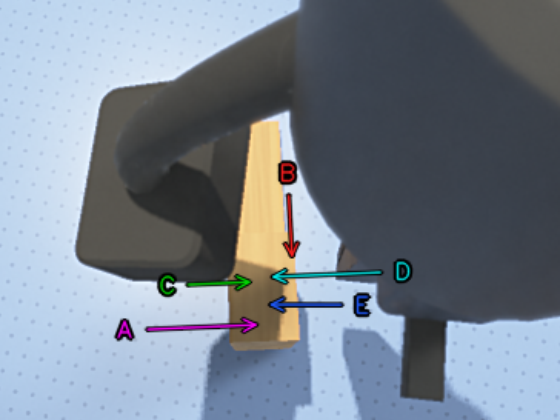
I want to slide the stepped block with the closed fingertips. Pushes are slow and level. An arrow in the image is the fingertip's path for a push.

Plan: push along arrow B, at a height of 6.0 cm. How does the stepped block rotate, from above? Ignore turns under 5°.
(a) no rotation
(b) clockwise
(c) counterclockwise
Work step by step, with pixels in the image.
The push goes from (288, 195) to (292, 255).
In the image, it goes mostly down.
The center of mass is at (260, 275). Projected to the push's height, it's at (260, 263).
The push's line passes right of the center of mass.
Pushing down, right of the center of mass, turns it clockwise.
Answer: b
